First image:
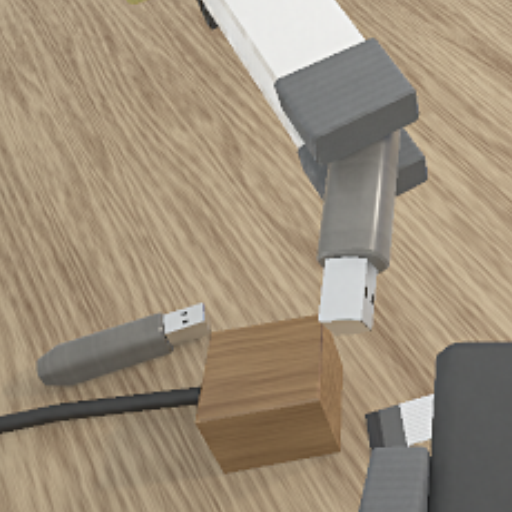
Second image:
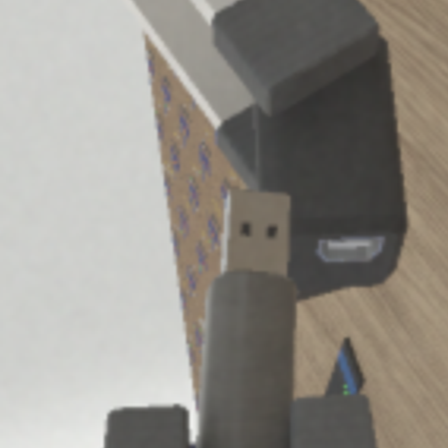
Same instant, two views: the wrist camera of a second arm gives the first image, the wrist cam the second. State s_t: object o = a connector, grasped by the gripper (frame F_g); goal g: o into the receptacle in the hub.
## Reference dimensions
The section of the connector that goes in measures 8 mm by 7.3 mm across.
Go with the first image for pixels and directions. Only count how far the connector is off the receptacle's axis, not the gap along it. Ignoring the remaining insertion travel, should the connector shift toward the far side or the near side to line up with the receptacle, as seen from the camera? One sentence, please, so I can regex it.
It should shift toward the far side.

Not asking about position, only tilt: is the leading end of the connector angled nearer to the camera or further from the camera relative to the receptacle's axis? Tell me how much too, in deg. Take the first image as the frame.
5° further

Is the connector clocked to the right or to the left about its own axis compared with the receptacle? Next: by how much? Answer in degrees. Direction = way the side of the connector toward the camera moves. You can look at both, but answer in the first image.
11° left

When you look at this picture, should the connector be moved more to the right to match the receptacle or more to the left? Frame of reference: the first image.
right

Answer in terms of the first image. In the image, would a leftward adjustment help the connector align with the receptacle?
No
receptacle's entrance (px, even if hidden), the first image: (485, 366)
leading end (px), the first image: (346, 327)
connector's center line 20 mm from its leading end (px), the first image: (357, 225)
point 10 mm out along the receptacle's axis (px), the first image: (486, 317)
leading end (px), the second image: (255, 200)
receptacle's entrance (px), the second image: (349, 249)
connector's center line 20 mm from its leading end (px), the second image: (248, 348)
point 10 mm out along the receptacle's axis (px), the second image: (355, 313)
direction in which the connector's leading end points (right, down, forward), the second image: [0.01, -0.82, 0.57]
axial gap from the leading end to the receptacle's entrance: 2 mm
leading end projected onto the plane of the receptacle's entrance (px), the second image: (254, 189)
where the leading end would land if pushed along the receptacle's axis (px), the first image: (345, 336)
